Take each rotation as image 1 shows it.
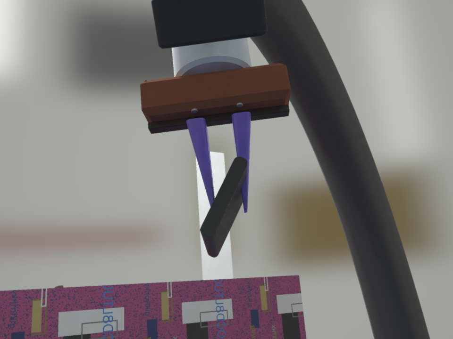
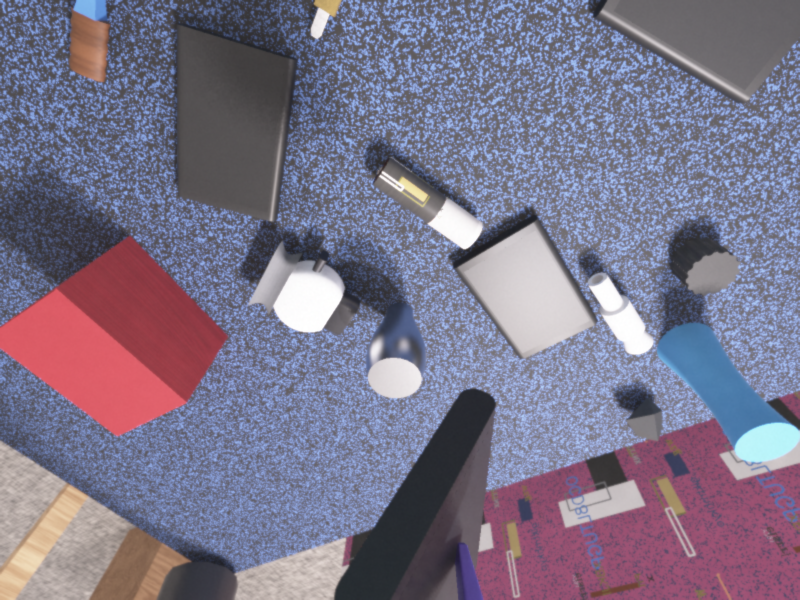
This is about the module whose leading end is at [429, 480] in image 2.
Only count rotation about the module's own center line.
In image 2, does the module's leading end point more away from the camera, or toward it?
toward
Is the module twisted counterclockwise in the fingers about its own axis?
no
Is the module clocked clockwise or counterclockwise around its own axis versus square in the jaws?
clockwise
